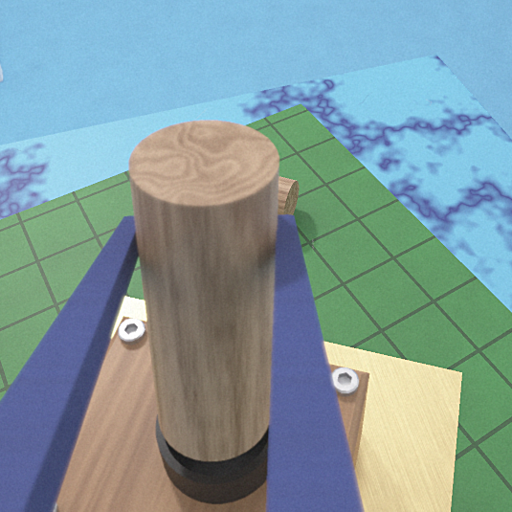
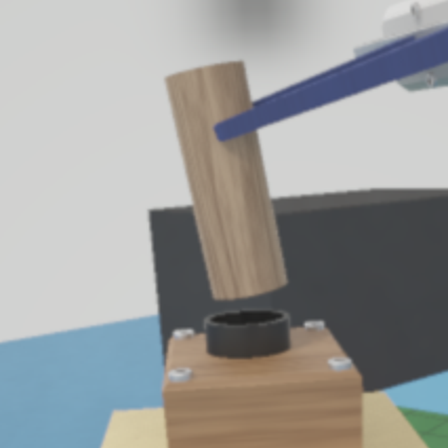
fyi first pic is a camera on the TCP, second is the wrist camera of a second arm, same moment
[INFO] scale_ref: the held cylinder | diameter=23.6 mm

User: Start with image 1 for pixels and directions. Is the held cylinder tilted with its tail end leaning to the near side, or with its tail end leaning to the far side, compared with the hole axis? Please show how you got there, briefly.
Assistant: Tip at (215, 408)
50 mm back along its center line: (207, 224)
If it were straight, that would be at (190, 255)
The difference has a component of 29.7 px to the far side
At about 4.61 px/mm, that's 29.7 / 4.61 = 6.4 mm
Its tail end leans asin(6.4 / 50) = 7° that way, so its tip points to the near side
Answer: Far side
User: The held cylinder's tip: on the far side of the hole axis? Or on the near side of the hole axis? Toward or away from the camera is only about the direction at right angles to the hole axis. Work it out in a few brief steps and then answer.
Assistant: Image 1: tip at (215, 408), hole at (218, 419)
Image 2: tip at (250, 289), hole at (246, 317)
Let g be the gap along the axis, d the offset away from image 1's camera, and s the offset to the right in image 1
s ≈ -0.2 mm
In image 1 it looks 2.3 mm out along the axis: 0.46 g + 0.89 d = 2.3
In image 2 it looks 8.6 mm out along the axis: 0.98 g - 0.09 d + 0.16 s = 8.6
Solving: g = 8.6 mm, d = -1.9 mm
Answer: Near side
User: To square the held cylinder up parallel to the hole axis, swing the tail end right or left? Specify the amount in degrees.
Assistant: Left, 4°
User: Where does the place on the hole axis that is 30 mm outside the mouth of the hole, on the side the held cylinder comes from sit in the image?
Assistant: (206, 344)
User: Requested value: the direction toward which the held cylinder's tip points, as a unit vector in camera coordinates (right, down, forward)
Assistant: [-0.03, 0.83, 0.55]
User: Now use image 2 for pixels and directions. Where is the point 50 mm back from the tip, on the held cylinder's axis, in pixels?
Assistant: (214, 119)
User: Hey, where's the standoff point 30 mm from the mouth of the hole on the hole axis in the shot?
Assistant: (240, 218)
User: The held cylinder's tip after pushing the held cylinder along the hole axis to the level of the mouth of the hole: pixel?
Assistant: (252, 316)
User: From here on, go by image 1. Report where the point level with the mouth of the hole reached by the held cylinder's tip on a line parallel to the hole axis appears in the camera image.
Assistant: (218, 428)
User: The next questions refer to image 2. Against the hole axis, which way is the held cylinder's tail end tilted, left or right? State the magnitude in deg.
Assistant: Left, 8°
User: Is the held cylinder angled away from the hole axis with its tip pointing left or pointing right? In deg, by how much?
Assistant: Right, 8°
